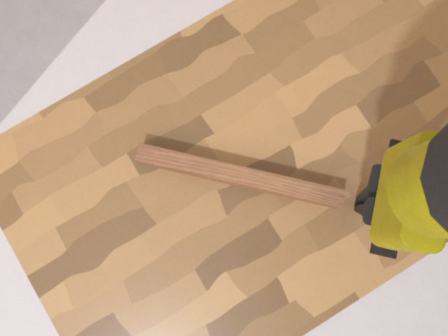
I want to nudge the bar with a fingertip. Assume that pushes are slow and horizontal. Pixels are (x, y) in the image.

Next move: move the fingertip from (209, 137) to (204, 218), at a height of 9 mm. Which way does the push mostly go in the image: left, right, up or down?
down

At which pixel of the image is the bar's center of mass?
(239, 176)

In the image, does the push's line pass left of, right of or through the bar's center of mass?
Left of it

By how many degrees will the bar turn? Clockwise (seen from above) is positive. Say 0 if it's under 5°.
-36
